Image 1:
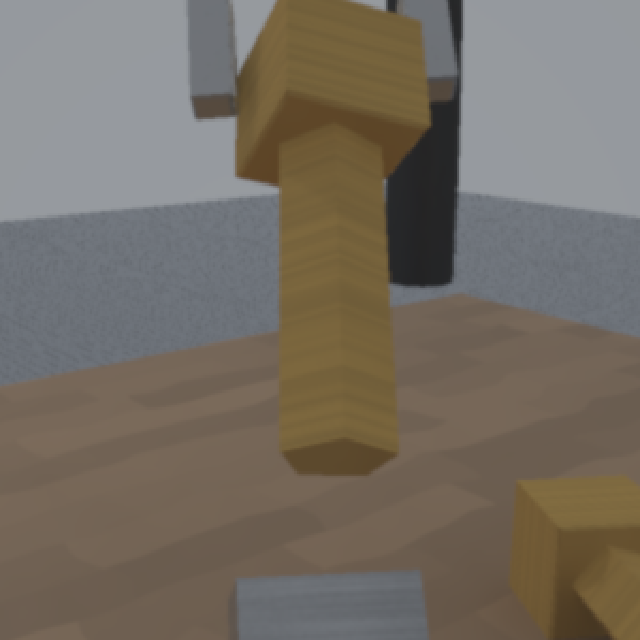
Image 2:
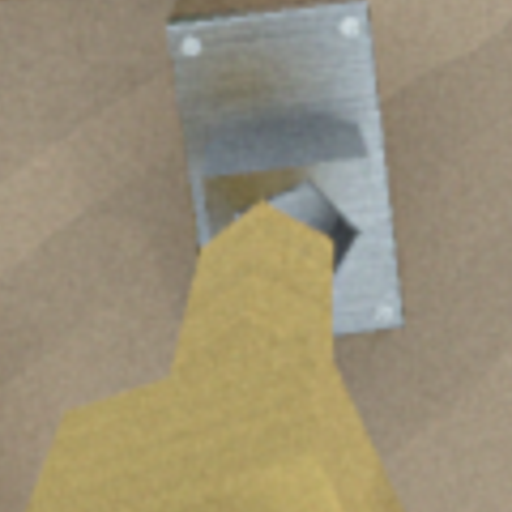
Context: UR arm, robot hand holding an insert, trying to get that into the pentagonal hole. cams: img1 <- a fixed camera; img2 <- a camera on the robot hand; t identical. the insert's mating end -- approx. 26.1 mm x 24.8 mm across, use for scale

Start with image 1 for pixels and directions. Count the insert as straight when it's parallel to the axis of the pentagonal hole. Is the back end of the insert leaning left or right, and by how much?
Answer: Right, 3°
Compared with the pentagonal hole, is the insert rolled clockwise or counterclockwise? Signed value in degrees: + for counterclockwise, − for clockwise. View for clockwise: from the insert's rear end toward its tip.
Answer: 16
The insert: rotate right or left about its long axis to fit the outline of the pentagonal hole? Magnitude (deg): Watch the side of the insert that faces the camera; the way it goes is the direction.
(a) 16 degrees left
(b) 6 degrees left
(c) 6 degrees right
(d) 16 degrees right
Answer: a
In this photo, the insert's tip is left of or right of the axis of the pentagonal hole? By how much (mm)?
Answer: right, 7 mm
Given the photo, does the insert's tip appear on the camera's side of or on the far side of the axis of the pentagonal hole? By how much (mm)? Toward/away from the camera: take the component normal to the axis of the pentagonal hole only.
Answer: camera's side, 4 mm
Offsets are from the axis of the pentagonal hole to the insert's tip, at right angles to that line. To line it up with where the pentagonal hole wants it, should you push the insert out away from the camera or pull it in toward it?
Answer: Push out
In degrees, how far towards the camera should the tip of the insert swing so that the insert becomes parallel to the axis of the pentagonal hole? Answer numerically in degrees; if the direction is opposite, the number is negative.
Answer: -5
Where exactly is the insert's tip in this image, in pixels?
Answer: (337, 459)
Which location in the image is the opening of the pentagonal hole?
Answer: (317, 587)
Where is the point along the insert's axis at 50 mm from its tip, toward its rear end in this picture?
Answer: (332, 263)
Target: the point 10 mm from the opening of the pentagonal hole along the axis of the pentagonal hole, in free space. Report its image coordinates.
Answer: (314, 540)
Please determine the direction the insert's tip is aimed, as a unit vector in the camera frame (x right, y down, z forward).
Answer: [0.00, 0.89, -0.46]
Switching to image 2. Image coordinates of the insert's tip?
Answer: (268, 263)
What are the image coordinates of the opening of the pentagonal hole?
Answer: (295, 244)
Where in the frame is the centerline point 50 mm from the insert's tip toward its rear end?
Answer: (255, 375)
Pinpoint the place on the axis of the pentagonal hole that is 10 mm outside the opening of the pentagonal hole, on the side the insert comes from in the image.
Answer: (297, 257)
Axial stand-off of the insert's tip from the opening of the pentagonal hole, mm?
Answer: 27 mm
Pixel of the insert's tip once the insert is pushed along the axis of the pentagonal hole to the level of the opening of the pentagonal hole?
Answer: (266, 226)
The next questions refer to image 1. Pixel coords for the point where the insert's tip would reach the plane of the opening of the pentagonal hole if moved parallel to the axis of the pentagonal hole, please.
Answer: (348, 582)
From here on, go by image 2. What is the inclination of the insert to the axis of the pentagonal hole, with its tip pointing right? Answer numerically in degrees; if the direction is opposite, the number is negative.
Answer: 4
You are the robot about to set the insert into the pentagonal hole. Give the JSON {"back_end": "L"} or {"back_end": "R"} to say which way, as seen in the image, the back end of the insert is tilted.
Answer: {"back_end": "L"}
